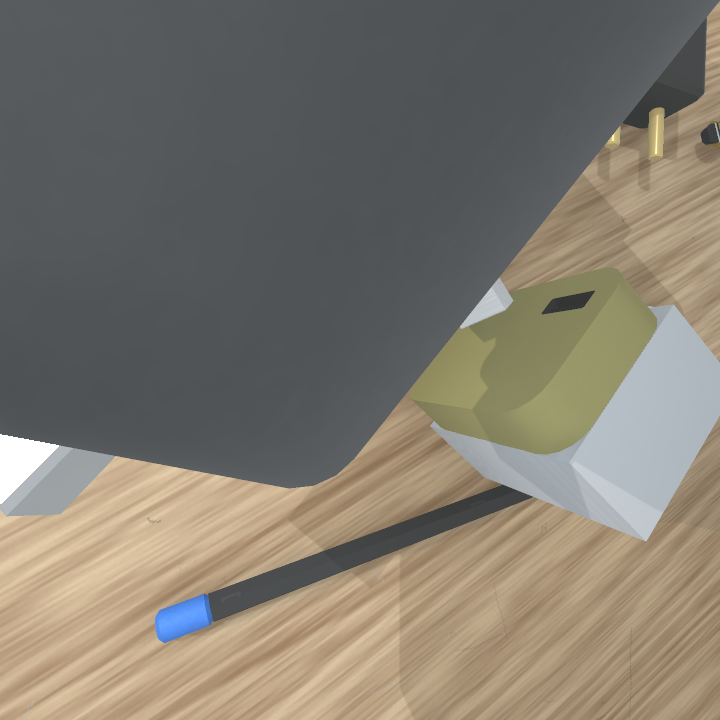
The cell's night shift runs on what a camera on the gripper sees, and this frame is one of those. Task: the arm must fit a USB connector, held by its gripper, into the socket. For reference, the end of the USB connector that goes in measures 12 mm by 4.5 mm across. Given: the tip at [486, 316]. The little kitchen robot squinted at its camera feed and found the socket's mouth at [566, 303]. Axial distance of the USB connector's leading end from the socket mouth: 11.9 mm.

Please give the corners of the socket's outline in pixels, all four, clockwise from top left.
[552, 298], [596, 290], [583, 307], [540, 314]

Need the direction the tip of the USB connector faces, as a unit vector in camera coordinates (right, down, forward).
[0.55, 0.83, 0.12]

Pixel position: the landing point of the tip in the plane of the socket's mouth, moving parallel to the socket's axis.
[521, 353]

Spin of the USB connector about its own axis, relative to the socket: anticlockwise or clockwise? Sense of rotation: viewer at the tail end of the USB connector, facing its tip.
Anticlockwise

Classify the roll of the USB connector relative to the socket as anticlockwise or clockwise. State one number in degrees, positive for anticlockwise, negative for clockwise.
23

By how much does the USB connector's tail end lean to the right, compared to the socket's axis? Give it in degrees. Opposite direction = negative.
10

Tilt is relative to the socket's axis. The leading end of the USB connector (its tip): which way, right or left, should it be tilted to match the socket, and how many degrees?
Right, 10°

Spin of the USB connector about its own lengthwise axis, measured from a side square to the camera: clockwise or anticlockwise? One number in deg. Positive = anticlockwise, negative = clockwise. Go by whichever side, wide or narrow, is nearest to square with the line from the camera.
-35

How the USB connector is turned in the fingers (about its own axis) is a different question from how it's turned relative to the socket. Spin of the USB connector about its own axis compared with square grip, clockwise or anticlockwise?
Anticlockwise

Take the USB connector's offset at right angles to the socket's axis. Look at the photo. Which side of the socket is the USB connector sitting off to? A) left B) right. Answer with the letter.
A

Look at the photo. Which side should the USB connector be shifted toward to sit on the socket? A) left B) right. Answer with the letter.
B

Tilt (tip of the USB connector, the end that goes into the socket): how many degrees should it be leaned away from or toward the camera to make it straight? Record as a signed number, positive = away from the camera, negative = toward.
10°

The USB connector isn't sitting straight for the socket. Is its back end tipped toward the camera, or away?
Away

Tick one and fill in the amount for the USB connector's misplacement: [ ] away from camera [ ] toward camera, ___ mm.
Toward camera, 6.0 mm

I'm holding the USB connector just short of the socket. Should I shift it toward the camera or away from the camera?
I should shift it away from the camera.

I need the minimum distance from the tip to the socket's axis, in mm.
15.1 mm

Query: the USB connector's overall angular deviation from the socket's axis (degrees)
14 degrees
